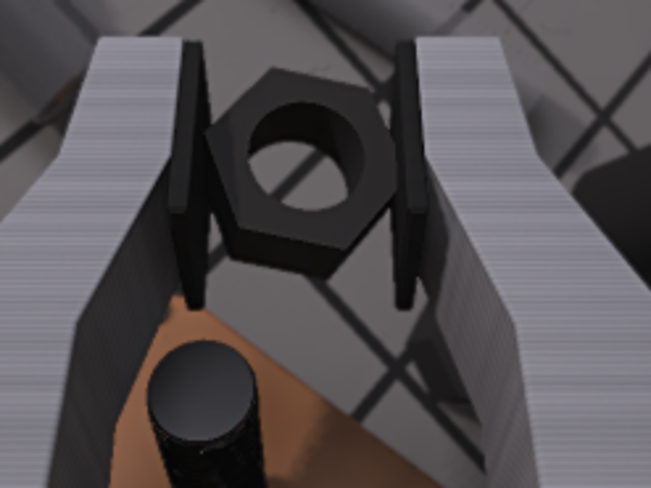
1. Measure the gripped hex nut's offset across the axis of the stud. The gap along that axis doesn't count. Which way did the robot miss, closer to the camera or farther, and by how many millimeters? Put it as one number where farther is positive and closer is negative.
+20 mm
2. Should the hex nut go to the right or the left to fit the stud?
It should go to the left.
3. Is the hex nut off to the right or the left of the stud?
It's off to the right.
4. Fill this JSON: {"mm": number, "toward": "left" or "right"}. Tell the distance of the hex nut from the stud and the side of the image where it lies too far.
{"mm": 12, "toward": "right"}
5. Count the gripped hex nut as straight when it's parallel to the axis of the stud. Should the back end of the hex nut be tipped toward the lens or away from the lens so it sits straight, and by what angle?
Away from the lens, 11°
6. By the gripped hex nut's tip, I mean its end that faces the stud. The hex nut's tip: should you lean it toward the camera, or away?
toward
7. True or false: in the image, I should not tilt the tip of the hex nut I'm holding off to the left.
True
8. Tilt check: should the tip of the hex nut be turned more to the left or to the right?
right
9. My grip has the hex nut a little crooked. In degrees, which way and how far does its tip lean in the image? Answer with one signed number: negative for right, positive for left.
8°
